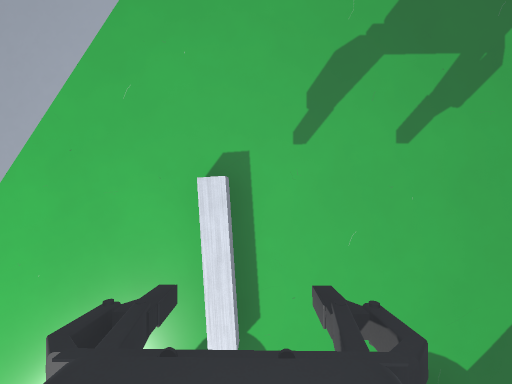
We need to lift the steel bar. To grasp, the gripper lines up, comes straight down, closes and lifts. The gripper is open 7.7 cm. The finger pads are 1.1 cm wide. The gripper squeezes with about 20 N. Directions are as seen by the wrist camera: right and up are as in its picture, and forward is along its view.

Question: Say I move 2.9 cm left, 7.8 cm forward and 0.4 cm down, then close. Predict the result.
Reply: It's held firmly, and lifts cleanly.

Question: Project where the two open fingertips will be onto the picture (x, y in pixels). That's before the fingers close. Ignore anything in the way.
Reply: (173, 262) and (259, 262)

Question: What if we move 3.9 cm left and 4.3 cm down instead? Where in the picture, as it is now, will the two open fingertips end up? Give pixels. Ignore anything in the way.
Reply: (109, 368) and (243, 370)

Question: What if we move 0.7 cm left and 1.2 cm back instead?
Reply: (157, 303) and (304, 305)

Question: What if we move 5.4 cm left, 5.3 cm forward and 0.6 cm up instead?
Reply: (131, 258) and (228, 259)

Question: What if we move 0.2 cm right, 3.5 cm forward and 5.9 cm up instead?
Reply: (196, 191) and (304, 191)
